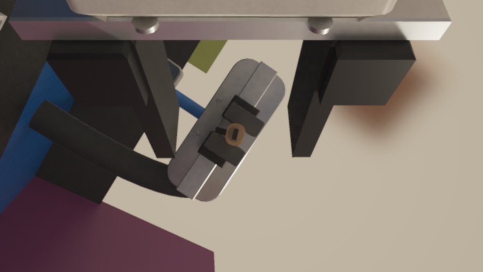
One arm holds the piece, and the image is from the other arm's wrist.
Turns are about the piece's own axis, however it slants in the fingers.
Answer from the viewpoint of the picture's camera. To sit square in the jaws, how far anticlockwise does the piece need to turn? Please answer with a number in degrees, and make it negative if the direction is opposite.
-20
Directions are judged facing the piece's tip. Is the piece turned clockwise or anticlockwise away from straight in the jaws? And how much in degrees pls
20° anticlockwise
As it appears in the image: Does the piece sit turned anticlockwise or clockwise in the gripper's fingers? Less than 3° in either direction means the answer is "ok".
anticlockwise
